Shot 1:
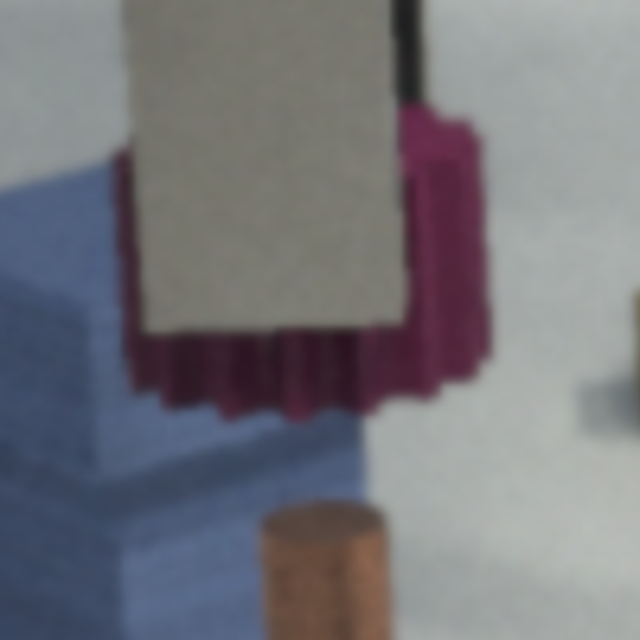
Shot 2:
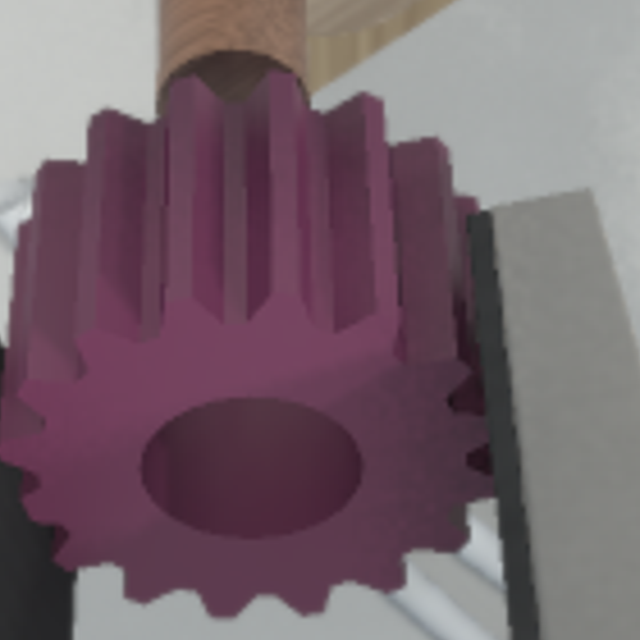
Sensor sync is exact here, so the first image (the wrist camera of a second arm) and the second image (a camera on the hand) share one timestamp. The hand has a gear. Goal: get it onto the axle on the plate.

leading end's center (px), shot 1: (309, 364)
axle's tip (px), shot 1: (323, 521)
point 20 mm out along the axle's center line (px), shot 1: (305, 209)
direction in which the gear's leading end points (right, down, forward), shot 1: [0.05, 0.99, 0.16]
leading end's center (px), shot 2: (249, 250)
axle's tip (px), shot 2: (232, 109)
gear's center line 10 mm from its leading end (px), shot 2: (250, 404)
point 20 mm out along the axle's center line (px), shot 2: (236, 397)
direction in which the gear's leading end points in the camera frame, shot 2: [0.01, -0.74, 0.67]
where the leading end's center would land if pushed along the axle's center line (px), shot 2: (246, 110)
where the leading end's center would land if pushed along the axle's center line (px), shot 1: (318, 525)
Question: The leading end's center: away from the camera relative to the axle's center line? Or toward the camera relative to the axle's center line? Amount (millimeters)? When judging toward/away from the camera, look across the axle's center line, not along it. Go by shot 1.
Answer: toward, 0.7 mm
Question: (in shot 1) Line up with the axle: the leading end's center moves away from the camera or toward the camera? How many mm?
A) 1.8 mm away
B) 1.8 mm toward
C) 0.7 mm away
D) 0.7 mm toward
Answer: C
